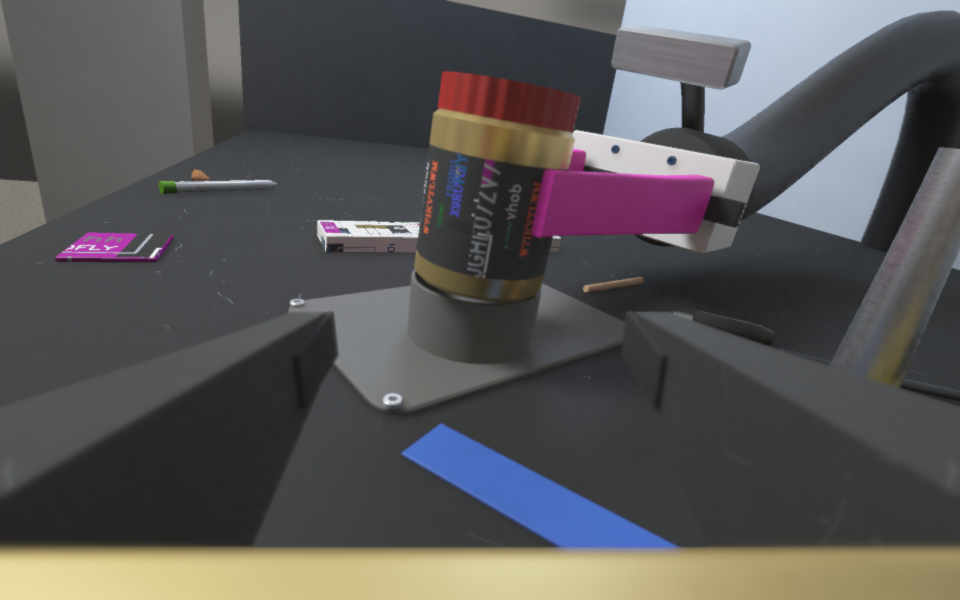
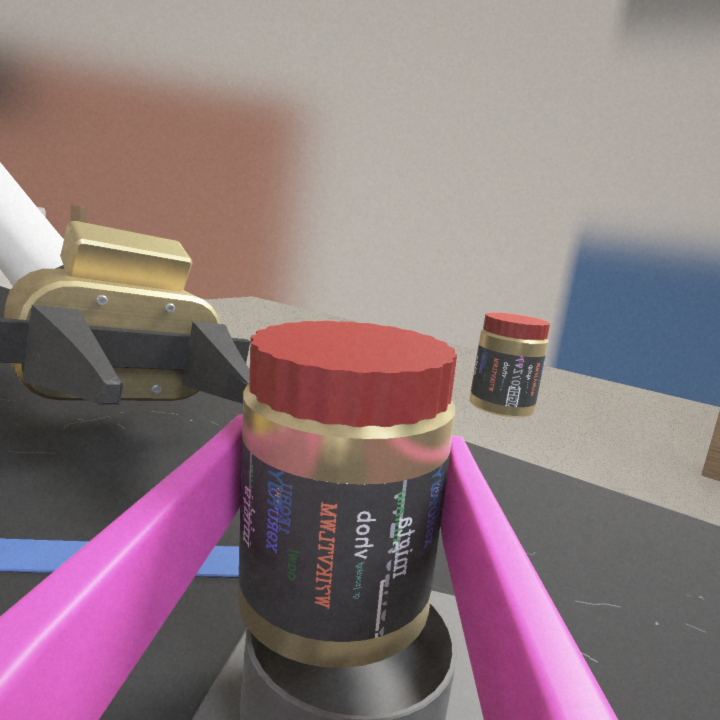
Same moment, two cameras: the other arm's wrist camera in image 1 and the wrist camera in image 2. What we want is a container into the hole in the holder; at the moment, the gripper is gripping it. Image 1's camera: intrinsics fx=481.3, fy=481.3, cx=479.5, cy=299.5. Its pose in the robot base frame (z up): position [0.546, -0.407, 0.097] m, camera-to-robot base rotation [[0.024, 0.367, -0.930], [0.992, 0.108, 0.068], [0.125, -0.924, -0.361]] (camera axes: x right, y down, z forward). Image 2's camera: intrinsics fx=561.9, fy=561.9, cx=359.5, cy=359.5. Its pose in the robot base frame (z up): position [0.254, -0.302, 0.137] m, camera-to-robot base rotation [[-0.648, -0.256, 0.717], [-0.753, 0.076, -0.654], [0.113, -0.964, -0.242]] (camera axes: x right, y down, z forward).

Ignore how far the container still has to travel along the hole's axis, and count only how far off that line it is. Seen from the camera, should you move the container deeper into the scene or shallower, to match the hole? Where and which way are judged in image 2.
Shallower
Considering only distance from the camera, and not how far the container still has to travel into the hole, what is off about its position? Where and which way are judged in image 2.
It is too far from the camera
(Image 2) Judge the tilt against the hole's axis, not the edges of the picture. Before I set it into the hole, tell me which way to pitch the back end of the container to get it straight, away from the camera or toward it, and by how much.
Away from the camera by 2°
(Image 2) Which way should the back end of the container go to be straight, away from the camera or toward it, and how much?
Away from the camera, 2 degrees.
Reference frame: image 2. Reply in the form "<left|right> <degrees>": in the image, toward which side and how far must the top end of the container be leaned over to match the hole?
right 2
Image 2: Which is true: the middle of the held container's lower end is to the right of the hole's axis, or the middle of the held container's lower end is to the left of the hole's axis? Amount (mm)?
Left, 6 mm
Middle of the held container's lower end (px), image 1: x=477, y=278
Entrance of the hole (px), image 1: x=477, y=279
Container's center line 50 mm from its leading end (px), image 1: x=499, y=155
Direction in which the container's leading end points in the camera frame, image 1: [-0.17, 0.92, 0.36]
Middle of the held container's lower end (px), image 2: x=334, y=598
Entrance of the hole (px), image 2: x=352, y=629
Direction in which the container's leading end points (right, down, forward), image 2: [-0.08, 0.96, 0.27]
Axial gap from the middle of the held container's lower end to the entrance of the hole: 4 mm
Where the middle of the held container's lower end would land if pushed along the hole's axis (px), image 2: x=332, y=609
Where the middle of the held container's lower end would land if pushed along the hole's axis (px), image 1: x=476, y=286
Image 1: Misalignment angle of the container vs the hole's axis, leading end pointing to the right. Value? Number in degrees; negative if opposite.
-2
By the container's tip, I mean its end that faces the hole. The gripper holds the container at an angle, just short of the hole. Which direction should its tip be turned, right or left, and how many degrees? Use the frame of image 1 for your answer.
Right, 2 degrees
